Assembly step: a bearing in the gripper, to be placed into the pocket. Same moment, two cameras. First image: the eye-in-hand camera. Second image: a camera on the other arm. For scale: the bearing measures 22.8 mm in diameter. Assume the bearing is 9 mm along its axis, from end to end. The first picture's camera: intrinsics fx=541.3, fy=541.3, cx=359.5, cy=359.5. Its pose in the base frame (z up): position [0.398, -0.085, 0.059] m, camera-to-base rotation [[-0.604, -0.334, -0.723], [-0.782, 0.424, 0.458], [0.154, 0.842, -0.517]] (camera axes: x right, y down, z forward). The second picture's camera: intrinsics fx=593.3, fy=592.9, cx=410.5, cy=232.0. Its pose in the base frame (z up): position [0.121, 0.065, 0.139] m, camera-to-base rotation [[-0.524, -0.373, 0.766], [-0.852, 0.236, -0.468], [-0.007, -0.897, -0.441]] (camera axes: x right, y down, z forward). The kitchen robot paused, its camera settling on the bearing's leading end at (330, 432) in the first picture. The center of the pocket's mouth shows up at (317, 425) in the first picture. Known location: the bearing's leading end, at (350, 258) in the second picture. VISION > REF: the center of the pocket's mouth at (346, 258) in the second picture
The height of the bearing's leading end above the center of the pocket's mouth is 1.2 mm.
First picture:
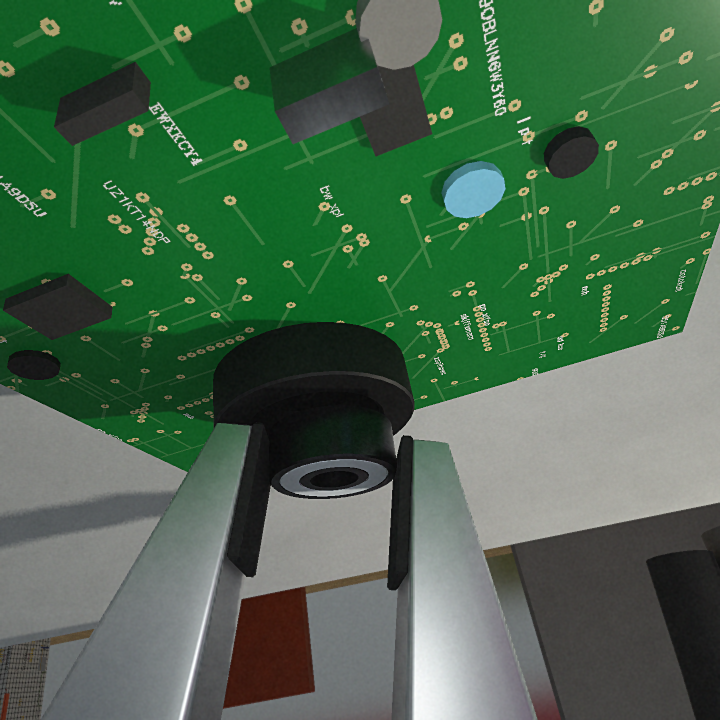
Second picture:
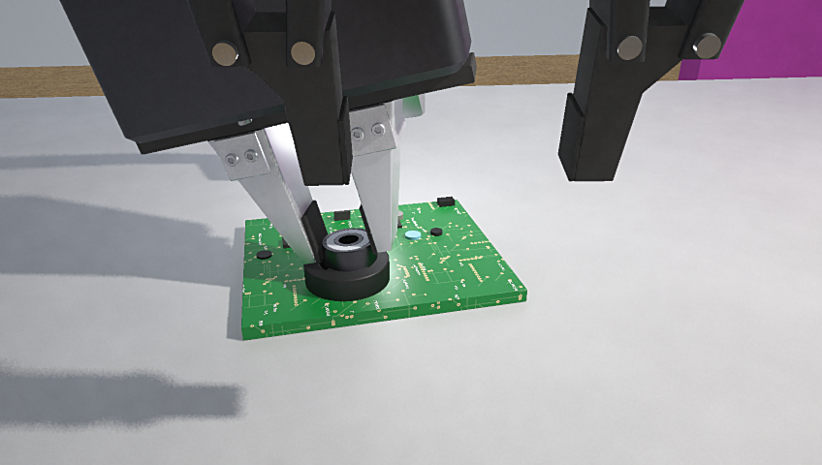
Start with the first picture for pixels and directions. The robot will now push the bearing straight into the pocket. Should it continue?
No. Tilt the bearing's tail end 3° to the right, pivoting on its leading end. Shift the bearing 2.3 mm to the left and 1.6 mm toward the viewer. Then push it straight in.

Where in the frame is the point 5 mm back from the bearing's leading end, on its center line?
(332, 458)

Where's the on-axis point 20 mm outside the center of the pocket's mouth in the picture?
(330, 534)

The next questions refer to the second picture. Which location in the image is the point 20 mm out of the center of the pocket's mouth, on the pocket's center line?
(343, 216)

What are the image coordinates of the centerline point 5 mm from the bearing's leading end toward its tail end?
(349, 247)

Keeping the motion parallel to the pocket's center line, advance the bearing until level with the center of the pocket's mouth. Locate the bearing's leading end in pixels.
(351, 260)

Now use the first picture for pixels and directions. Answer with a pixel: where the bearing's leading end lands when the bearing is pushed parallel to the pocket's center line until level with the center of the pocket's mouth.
(330, 426)

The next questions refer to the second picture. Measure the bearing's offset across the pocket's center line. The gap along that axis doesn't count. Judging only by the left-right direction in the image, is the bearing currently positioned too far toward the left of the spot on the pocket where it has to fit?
No

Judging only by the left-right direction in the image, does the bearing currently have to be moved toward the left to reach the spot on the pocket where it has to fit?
Yes
